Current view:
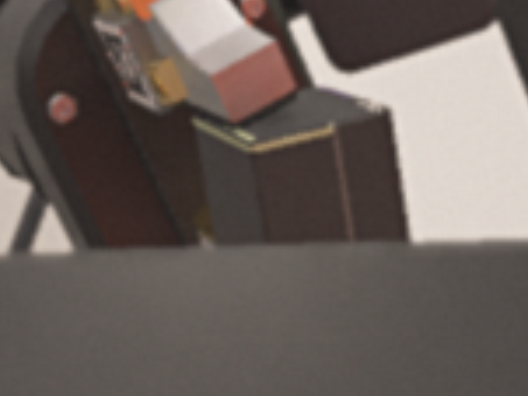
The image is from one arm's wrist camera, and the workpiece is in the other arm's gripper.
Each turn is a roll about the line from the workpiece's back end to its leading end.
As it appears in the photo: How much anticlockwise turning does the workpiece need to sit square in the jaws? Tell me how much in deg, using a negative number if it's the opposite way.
16
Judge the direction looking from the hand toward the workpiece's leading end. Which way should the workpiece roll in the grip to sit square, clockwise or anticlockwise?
Clockwise
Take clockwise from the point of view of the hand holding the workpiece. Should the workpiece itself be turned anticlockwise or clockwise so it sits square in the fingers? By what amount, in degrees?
16 degrees clockwise
